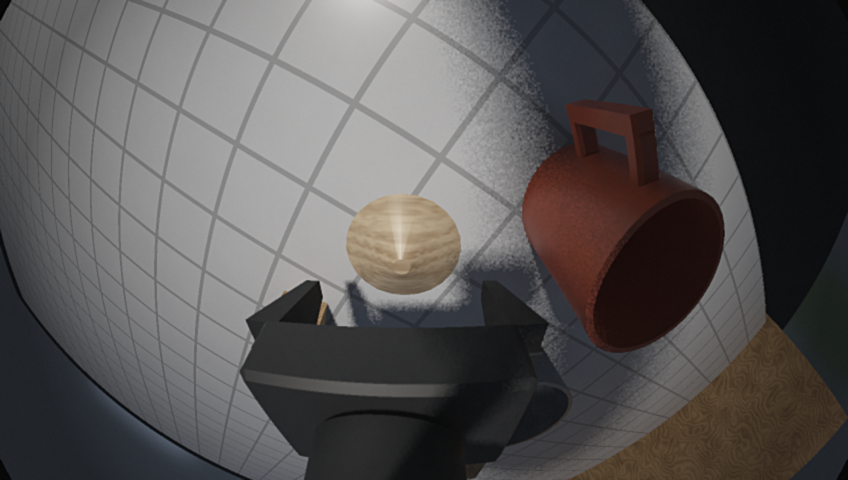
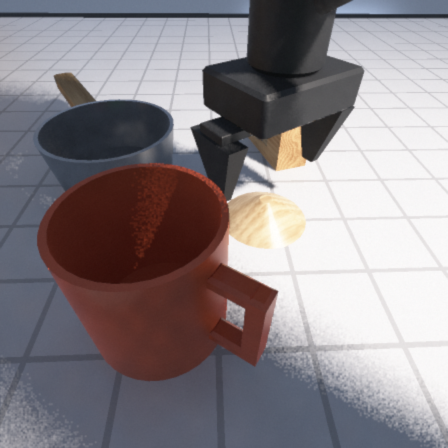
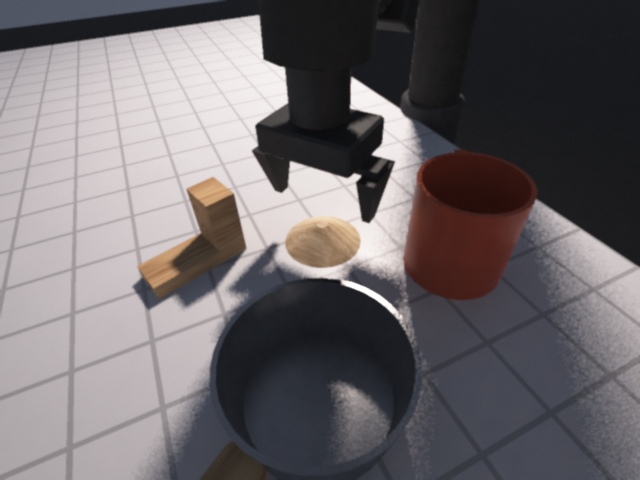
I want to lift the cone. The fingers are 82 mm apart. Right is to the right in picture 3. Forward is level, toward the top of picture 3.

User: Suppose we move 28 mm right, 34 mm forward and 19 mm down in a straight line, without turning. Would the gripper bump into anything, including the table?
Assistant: No
